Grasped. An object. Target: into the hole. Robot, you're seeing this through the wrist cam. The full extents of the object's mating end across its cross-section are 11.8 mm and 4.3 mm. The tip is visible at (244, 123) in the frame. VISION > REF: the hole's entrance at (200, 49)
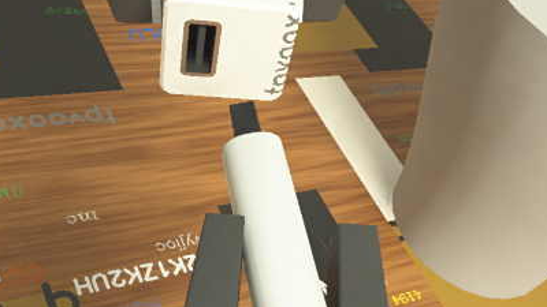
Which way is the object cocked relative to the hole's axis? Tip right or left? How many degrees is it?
8° left
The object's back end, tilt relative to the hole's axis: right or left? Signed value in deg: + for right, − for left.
8
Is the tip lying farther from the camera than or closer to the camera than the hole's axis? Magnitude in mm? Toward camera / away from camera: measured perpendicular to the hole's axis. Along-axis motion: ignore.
2.2 mm farther
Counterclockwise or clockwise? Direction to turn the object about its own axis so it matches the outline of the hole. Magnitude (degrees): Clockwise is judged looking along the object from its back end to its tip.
13° clockwise
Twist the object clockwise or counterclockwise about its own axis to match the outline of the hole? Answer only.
clockwise
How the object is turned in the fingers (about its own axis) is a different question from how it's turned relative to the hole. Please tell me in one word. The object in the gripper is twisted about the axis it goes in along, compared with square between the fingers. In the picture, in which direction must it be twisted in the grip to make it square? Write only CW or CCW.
CW
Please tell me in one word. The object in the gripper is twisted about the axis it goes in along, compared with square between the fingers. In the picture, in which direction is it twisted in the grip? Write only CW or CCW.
CCW
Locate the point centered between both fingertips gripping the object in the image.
(287, 247)
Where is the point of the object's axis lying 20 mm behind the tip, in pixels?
(265, 214)
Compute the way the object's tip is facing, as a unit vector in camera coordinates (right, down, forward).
[-0.21, -0.78, 0.59]
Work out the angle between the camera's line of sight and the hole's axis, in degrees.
43
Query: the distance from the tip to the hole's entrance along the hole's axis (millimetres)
16.9
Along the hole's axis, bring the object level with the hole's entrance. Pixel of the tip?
(241, 57)
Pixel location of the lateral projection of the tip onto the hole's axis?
(200, 116)
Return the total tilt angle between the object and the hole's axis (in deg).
8
